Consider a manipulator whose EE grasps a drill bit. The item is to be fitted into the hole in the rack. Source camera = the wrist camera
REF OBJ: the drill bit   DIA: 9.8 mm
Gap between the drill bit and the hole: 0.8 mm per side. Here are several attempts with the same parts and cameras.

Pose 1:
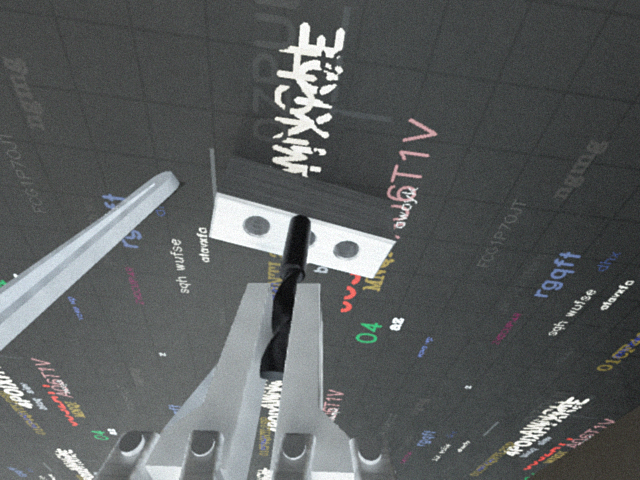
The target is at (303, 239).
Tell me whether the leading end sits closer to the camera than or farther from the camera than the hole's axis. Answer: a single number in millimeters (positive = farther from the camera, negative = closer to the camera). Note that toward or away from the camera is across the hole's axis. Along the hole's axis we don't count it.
-10
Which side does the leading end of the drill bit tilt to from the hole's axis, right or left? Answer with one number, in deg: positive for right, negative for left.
+1.2
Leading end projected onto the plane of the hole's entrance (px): (300, 221)

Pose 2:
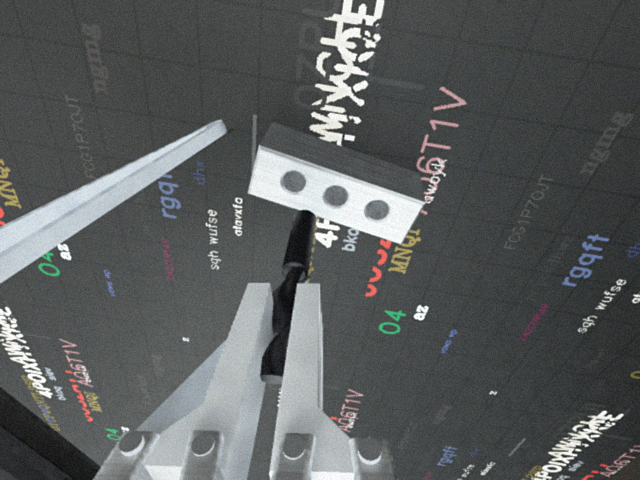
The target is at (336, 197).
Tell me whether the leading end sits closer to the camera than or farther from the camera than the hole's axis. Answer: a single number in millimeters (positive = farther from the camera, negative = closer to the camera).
-1
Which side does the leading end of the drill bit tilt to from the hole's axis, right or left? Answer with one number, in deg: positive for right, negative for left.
-1.6
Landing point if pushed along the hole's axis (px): (312, 191)

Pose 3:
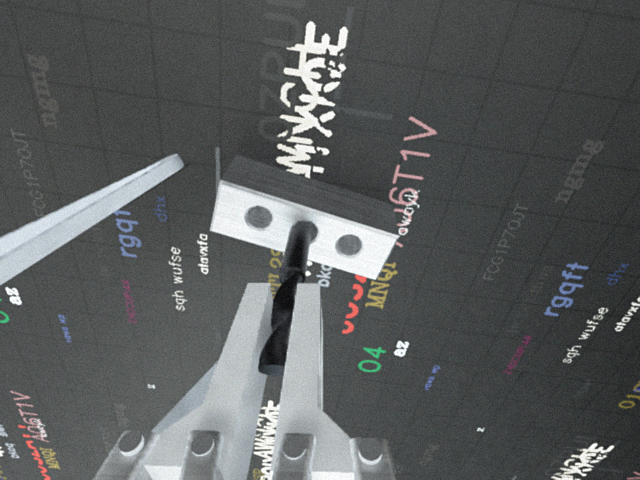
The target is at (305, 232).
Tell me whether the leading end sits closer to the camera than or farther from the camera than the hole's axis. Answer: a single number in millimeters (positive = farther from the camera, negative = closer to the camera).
-1
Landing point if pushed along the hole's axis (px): (300, 229)

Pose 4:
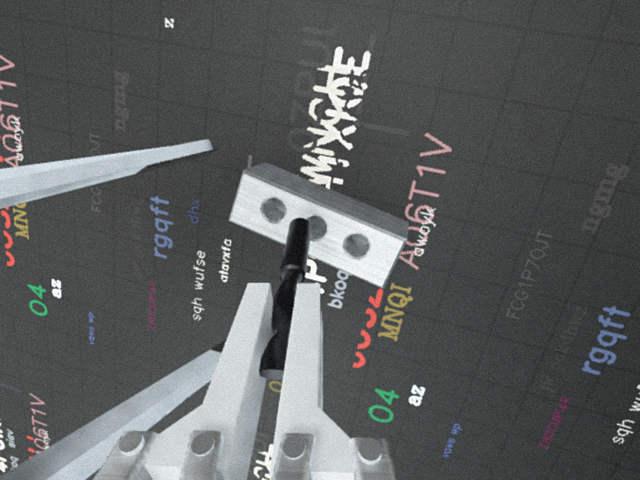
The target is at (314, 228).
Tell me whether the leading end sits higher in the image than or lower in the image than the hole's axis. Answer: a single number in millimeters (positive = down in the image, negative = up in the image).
-4
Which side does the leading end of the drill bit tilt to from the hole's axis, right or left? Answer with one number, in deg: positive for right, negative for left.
-9.5
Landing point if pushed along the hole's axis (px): (307, 219)

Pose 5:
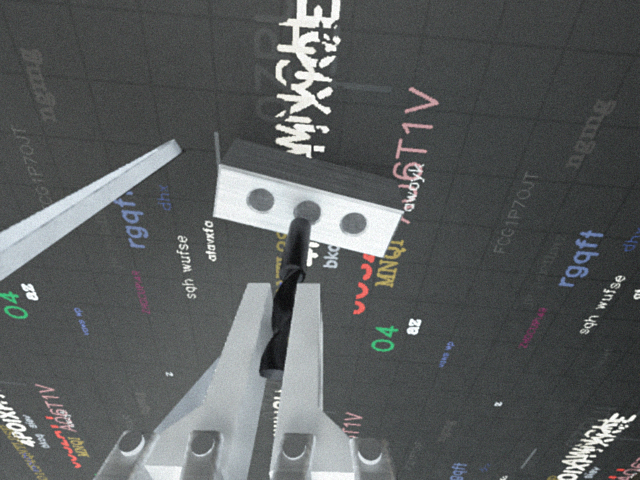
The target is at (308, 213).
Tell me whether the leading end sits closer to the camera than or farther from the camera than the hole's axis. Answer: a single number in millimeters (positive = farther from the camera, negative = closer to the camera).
+4
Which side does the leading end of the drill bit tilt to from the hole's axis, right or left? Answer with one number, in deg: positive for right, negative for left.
0.0
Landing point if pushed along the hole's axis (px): (301, 219)

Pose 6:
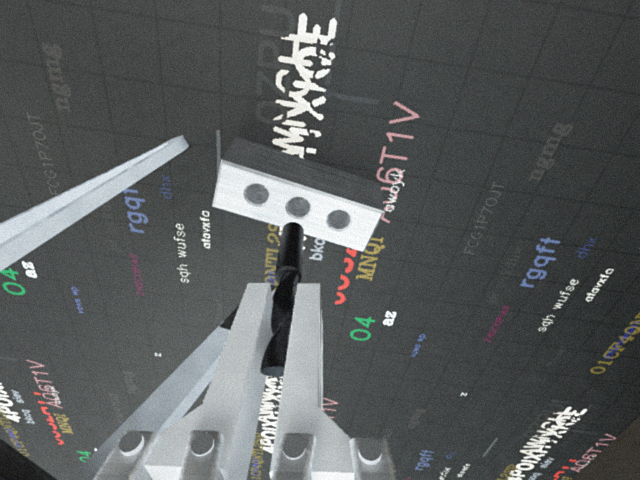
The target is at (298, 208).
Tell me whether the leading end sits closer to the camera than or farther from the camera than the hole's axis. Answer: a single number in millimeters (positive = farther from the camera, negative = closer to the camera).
-3
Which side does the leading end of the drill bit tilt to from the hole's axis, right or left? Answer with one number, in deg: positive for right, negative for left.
-2.7
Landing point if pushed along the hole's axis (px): (298, 203)

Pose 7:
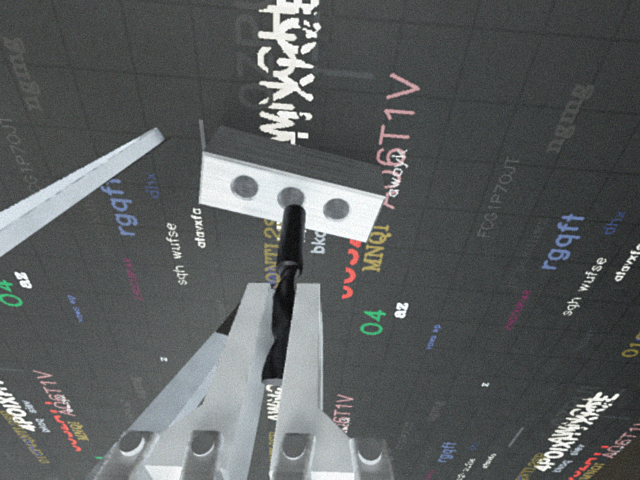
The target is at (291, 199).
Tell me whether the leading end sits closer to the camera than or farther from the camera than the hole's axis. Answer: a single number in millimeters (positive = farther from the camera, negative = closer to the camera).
-1
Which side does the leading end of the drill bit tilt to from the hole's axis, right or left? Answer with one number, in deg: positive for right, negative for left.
-2.9
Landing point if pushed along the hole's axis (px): (297, 197)

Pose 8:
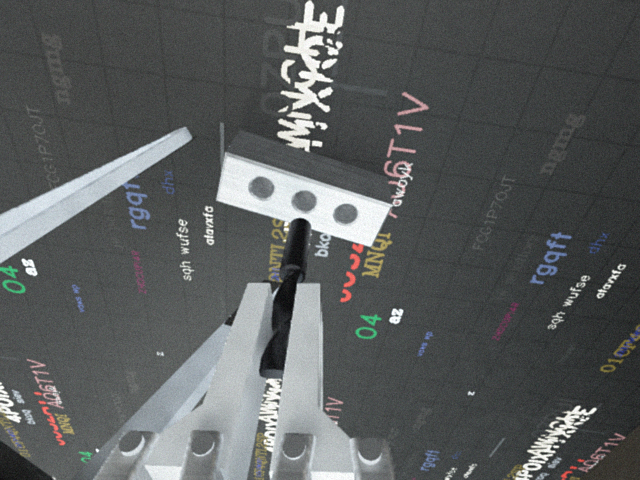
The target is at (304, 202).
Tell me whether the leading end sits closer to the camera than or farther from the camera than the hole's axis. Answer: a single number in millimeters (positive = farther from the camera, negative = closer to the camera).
0
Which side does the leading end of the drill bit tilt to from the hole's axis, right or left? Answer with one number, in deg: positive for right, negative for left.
0.0
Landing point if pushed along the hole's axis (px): (304, 202)
